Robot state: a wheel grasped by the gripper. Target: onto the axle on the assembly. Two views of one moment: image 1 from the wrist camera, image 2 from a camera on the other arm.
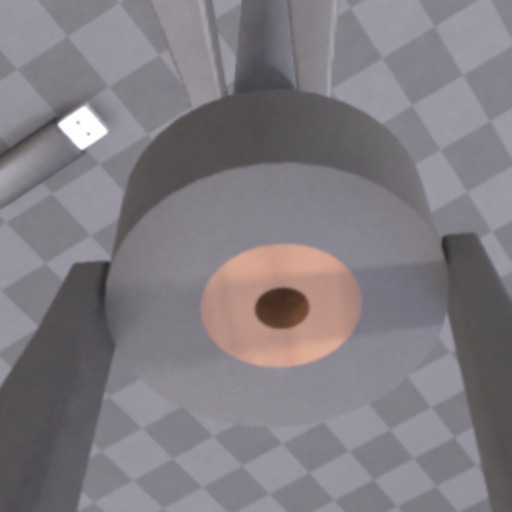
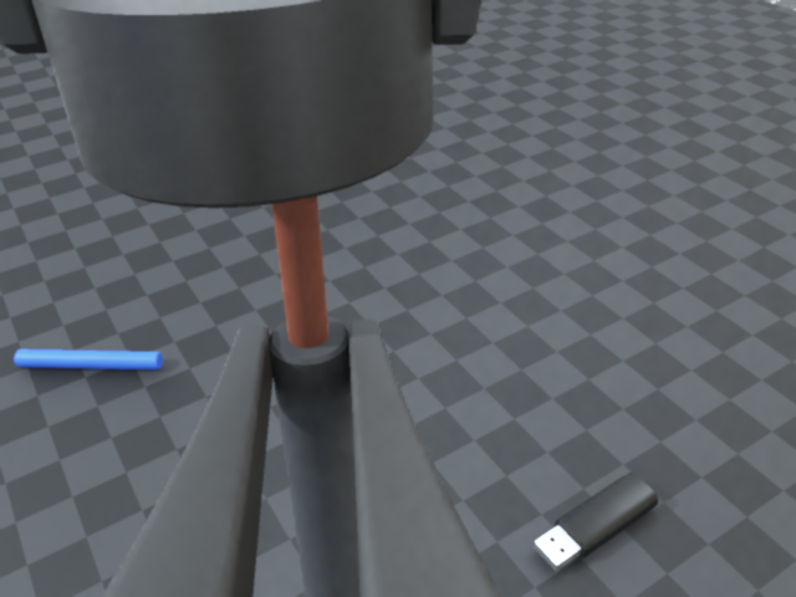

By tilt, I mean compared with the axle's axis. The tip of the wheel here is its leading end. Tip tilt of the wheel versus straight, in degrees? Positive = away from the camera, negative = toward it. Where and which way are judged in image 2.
-2°
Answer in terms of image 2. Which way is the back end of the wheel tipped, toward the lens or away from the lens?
Away from the lens
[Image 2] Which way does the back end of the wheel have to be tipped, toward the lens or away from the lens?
Toward the lens
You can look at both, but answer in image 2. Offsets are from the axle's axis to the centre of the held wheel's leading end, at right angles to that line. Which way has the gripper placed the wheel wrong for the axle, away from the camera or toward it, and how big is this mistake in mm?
Toward the camera, 4.5 mm.
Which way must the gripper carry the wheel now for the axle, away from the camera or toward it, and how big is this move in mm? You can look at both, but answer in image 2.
Away from the camera, 4.5 mm.
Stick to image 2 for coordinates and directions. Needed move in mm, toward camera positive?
-4.5 mm
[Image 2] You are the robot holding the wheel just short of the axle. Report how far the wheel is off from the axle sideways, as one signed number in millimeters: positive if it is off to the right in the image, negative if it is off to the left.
-2.9 mm
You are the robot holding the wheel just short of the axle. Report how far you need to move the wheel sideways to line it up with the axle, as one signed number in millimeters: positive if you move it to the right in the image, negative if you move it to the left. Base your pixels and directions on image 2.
+2.9 mm
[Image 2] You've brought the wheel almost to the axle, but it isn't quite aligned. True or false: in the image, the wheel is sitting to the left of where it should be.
True
